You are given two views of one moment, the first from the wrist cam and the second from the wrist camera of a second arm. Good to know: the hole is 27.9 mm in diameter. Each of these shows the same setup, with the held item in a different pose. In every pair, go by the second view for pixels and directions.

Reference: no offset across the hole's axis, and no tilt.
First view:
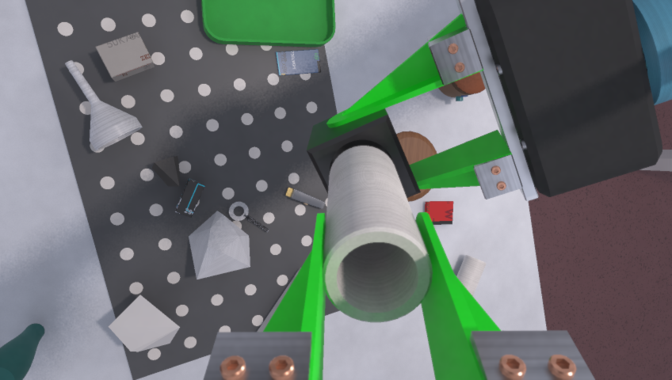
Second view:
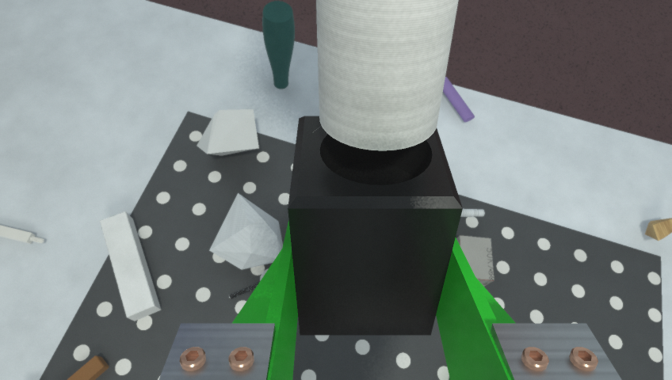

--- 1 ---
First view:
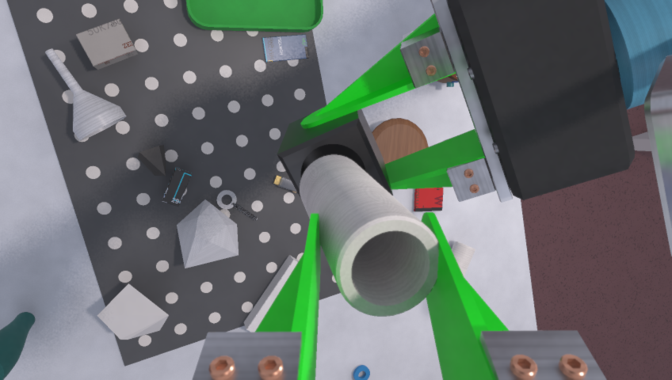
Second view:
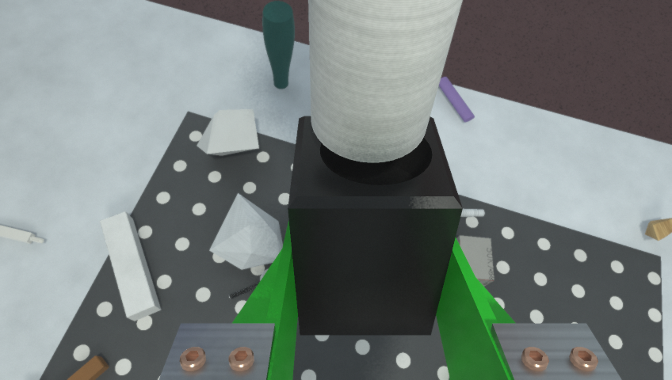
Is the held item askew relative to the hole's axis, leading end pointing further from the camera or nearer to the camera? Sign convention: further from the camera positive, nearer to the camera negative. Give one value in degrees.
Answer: 13

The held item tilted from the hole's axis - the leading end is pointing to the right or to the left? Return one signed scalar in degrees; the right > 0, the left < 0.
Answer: -3
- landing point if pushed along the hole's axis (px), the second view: (367, 147)
